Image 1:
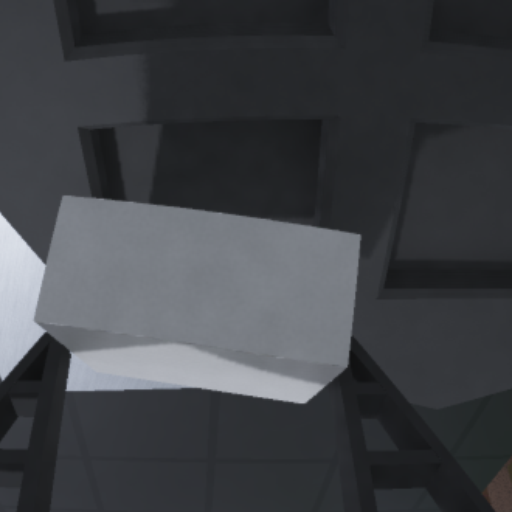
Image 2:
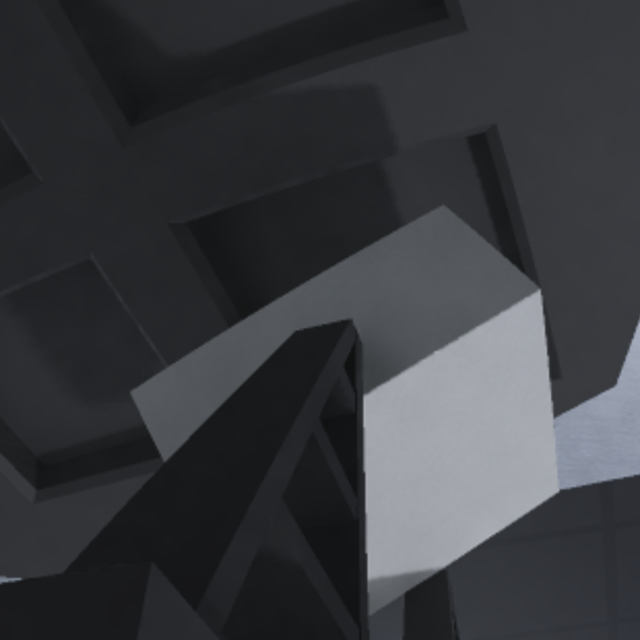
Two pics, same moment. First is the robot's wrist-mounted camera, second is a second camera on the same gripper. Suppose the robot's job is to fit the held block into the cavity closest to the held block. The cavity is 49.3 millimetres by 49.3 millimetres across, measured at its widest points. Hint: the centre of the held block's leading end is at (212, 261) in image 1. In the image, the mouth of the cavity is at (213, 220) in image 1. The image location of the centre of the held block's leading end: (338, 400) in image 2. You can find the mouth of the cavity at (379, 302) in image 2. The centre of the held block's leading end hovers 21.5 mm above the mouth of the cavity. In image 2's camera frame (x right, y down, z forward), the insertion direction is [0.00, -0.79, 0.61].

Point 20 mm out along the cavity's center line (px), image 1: (214, 280)
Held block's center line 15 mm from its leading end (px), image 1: (199, 336)
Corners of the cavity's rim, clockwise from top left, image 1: (88, 134), (330, 124), (313, 295), (122, 301)
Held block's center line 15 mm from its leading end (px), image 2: (387, 465)
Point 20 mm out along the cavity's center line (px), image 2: (377, 382)
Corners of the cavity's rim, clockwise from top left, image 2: (183, 229), (486, 137), (550, 372), (301, 429)
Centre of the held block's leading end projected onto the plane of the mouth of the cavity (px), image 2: (344, 312)
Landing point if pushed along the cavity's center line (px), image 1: (211, 198)
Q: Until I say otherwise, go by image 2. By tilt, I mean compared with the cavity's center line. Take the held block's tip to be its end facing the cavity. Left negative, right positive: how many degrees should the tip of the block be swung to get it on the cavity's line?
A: 30°
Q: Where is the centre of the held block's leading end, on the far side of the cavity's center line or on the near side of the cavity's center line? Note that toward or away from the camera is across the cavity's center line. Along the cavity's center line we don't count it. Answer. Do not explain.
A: Far side
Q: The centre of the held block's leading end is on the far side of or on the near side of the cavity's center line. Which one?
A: Far side
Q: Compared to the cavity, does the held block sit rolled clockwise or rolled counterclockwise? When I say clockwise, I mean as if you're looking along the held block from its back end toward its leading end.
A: Clockwise
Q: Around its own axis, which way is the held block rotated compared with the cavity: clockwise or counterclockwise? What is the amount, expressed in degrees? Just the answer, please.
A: Clockwise, 4 deg
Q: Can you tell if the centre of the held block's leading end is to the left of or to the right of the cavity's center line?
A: Left
